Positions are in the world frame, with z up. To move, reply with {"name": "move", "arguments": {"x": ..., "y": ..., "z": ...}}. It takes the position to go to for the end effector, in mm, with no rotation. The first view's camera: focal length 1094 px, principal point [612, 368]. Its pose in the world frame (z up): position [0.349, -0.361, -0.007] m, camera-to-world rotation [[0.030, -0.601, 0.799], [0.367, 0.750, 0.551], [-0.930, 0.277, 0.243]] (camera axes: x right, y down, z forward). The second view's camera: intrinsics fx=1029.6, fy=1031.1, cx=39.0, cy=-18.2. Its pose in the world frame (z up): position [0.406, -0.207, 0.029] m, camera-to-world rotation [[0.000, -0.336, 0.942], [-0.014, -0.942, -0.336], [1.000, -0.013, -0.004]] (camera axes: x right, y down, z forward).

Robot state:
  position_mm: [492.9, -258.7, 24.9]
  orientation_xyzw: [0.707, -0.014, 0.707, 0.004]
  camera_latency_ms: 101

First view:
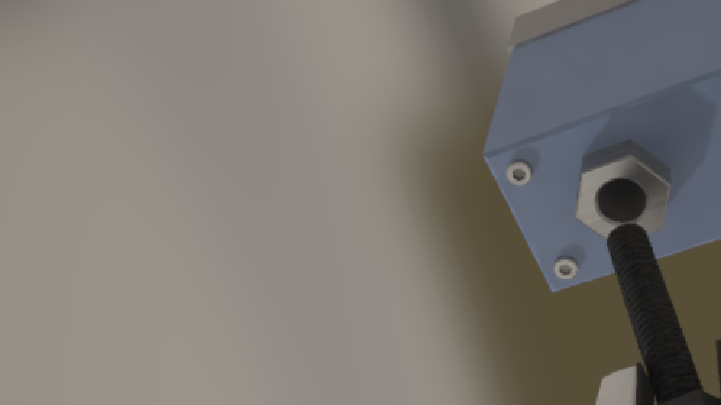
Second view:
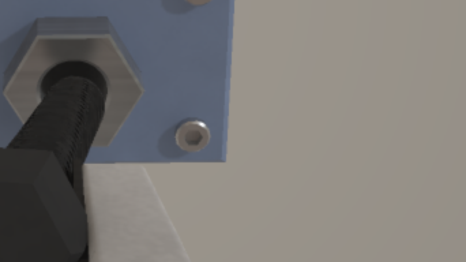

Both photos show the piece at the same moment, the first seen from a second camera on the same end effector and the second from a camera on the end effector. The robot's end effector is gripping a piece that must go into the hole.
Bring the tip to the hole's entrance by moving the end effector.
{"name": "move", "arguments": {"x": 502.2, "y": -261.5, "z": 24.9}}
